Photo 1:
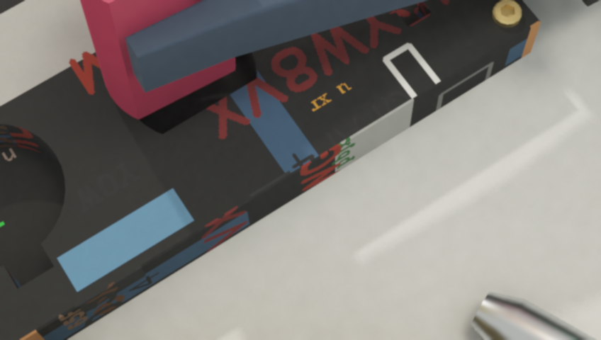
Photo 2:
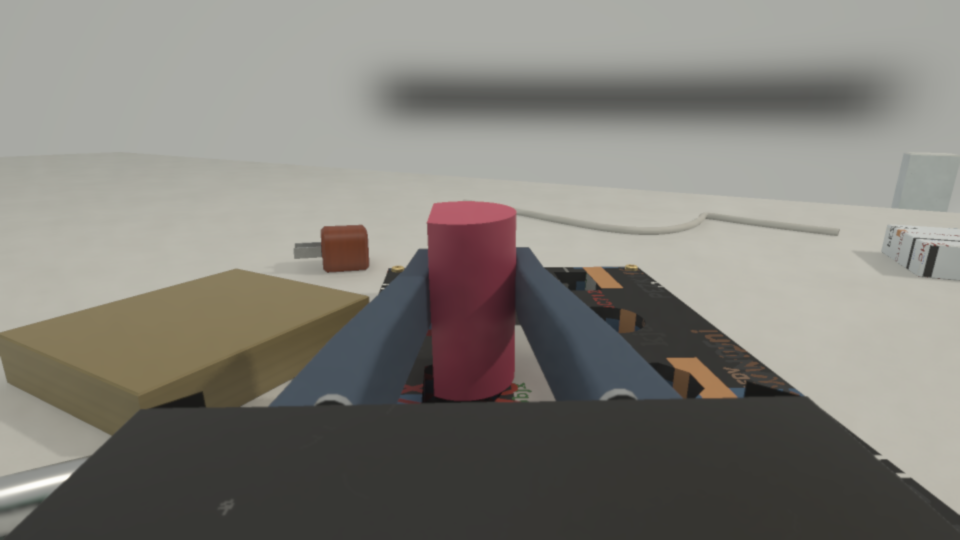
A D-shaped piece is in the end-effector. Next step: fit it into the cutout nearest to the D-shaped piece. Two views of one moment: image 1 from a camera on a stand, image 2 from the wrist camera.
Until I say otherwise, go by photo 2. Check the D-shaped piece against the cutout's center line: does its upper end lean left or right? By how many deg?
1 degree left
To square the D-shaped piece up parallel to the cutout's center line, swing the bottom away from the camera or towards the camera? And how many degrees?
2 degrees towards
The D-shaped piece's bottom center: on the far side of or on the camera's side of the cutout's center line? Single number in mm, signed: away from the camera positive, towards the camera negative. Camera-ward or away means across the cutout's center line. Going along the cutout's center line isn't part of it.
2.8
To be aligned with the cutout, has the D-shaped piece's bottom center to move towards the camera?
yes
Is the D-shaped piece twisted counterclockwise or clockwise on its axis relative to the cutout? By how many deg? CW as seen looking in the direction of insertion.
3 degrees clockwise
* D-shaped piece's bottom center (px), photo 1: (169, 65)
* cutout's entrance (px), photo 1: (189, 76)
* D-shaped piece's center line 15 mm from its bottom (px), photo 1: (163, 31)
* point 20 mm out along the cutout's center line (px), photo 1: (178, 32)
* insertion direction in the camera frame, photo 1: [0.03, 0.38, 0.92]
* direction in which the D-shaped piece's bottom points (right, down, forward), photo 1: [-0.02, 0.38, 0.92]
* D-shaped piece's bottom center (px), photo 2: (465, 373)
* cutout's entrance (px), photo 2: (452, 384)
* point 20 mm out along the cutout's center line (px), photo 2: (452, 320)
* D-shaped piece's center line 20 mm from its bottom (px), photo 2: (463, 310)
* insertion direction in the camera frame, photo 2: [-0.01, 0.96, 0.28]
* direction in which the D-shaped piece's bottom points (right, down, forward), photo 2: [0.01, 0.95, 0.32]
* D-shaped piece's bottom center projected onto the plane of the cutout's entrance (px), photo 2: (465, 380)
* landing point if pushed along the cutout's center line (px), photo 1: (170, 70)
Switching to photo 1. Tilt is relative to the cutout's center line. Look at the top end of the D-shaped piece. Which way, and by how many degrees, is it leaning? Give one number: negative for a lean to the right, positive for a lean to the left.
-3°
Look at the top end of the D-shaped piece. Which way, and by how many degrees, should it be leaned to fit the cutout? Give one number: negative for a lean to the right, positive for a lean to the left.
+3°
